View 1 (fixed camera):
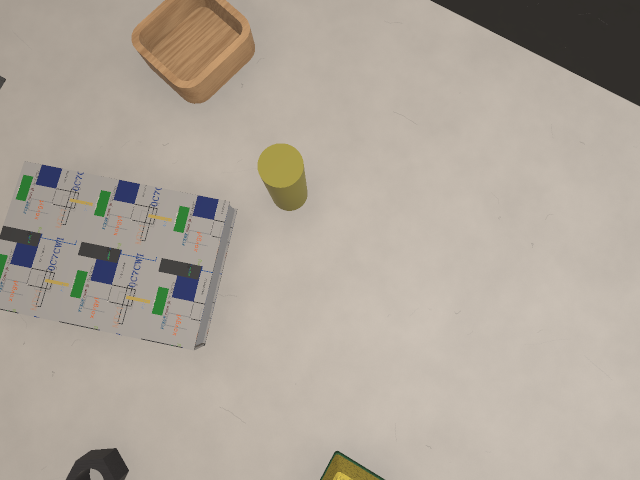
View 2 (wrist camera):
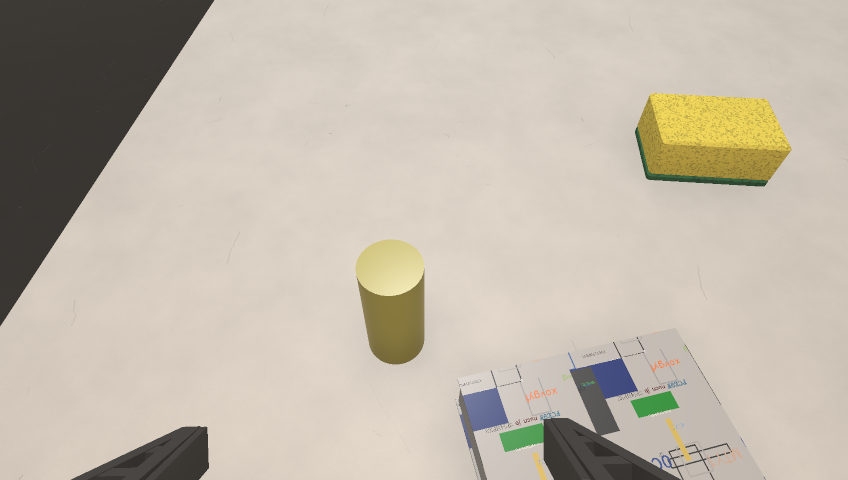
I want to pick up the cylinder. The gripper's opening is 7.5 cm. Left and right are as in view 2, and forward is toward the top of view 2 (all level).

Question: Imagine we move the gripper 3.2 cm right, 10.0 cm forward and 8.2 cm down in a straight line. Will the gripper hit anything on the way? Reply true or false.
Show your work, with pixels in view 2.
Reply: Path of the gripper's tip: [376, 443] to [469, 275]
Height above the table: 17.6 cm to 9.4 cm
Nothing is in the way.
Answer: false
